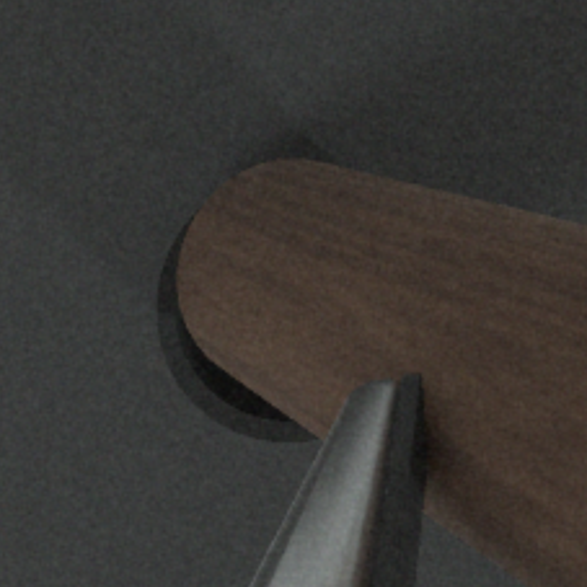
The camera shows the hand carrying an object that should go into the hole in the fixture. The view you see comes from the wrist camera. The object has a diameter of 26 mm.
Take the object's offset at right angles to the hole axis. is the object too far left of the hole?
yes

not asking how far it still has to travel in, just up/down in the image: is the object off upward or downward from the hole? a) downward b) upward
b

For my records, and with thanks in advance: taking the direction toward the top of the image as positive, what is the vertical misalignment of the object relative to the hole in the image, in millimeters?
+4.4 mm

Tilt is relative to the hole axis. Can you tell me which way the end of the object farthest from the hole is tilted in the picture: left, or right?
Right
